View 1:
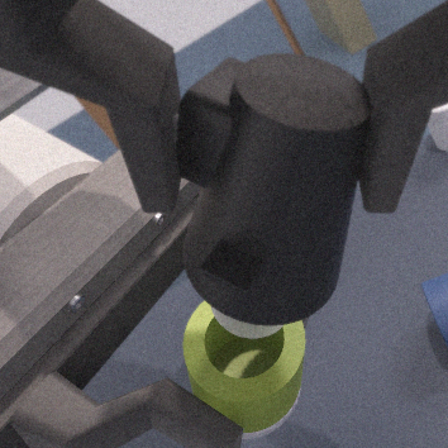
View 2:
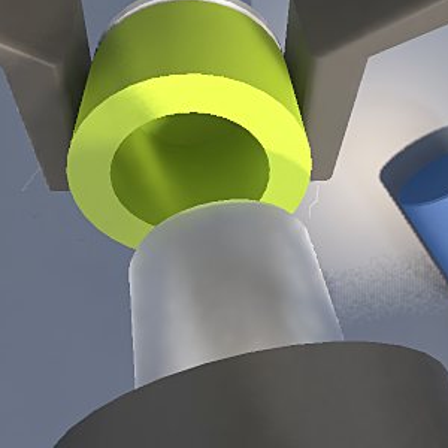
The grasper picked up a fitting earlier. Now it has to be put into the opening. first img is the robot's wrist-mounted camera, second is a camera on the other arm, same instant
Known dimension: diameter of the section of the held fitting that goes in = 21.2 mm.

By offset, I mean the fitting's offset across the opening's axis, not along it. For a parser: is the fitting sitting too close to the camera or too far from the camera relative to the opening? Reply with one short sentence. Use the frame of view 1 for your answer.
It is too far from the camera.

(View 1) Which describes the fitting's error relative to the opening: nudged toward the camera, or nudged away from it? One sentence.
It's nudged away from the camera.

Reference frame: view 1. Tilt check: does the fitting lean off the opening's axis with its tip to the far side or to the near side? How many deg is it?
near side, 2 degrees
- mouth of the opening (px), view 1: (244, 337)
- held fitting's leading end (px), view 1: (250, 301)
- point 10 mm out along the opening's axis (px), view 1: (243, 318)
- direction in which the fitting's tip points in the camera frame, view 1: [-0.19, 0.78, 0.60]
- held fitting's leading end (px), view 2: (220, 254)
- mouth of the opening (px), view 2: (190, 176)
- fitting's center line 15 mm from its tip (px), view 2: (246, 387)
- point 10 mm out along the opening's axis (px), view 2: (191, 233)
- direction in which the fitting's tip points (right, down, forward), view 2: [-0.17, -0.64, 0.75]
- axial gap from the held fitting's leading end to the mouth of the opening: 13.2 mm
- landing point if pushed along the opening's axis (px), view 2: (215, 177)
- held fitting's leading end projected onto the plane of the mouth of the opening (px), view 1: (251, 327)
